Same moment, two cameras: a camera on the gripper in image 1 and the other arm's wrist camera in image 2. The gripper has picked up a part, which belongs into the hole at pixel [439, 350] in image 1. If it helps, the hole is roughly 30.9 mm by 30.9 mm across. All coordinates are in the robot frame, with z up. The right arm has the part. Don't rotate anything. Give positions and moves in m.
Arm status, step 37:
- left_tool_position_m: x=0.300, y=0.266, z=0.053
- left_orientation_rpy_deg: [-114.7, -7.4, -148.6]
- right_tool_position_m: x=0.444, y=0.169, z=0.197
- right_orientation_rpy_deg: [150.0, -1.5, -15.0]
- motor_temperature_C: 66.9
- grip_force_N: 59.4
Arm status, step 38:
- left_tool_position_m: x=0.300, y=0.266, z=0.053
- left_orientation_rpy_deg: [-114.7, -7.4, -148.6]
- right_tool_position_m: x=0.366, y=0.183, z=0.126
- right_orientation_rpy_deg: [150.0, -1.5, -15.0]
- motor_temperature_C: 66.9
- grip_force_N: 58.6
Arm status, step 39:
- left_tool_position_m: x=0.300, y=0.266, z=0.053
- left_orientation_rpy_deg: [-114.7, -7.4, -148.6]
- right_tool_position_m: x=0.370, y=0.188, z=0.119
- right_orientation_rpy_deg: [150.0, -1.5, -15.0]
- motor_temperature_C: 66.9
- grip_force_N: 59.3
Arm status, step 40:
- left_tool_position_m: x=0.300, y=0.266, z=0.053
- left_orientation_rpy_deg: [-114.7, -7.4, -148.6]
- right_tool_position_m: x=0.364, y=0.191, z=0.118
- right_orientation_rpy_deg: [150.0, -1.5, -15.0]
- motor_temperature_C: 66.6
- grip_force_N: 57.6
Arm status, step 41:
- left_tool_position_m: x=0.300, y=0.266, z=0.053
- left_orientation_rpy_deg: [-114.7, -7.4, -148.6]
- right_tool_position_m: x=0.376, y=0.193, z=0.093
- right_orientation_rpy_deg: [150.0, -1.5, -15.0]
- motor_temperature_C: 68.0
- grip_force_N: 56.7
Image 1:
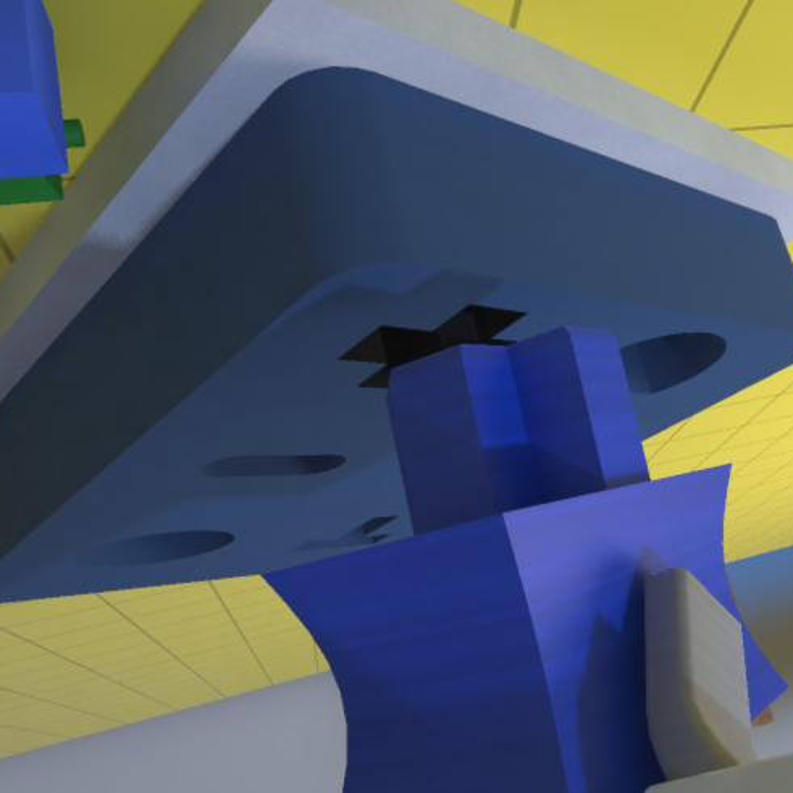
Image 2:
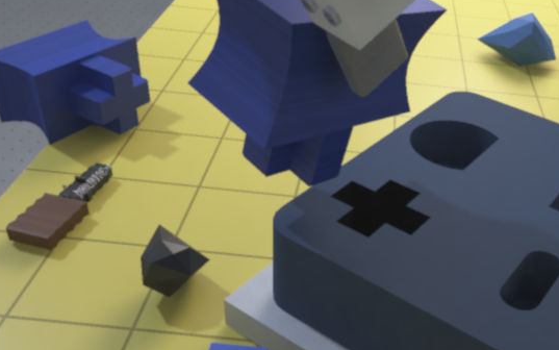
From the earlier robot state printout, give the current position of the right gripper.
x=0.376, y=0.193, z=0.093
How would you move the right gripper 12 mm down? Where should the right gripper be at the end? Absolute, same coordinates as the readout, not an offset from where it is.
x=0.376, y=0.193, z=0.081
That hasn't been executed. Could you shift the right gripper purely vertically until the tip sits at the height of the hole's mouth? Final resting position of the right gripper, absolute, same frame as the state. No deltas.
x=0.376, y=0.193, z=0.079
